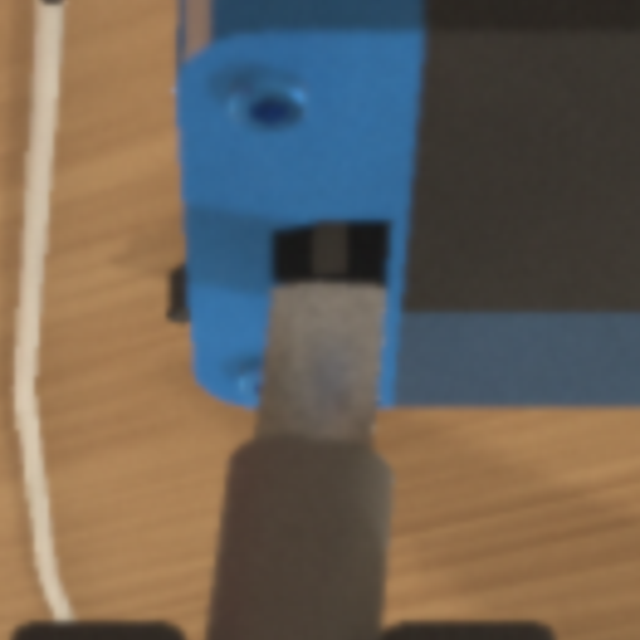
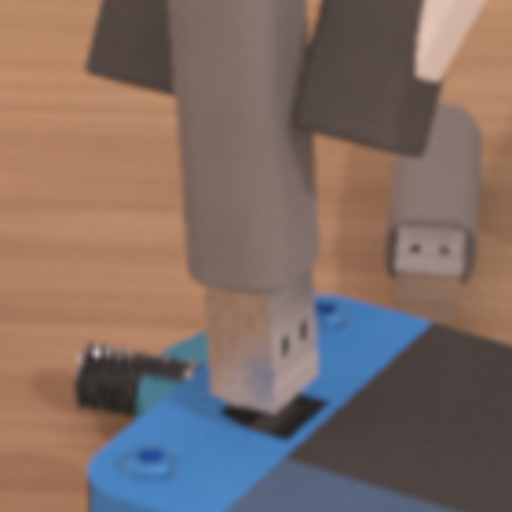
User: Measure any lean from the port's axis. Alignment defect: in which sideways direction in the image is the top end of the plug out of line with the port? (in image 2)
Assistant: Left

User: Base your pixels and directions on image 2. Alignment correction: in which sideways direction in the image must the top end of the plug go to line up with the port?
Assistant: Right

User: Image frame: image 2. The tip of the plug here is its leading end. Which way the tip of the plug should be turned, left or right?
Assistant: It should be turned to the left.

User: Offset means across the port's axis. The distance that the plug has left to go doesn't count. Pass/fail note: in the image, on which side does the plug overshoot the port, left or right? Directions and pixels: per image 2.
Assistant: Left

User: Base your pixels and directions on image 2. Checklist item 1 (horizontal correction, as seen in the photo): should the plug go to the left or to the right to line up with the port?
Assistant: Right

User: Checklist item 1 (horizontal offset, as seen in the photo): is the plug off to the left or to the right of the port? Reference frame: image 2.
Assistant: Left

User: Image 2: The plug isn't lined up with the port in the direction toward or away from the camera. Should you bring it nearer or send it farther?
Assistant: Farther

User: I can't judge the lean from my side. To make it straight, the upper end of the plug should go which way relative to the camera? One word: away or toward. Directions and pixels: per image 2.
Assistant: toward

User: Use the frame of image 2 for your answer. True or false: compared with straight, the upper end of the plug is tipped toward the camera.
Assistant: False
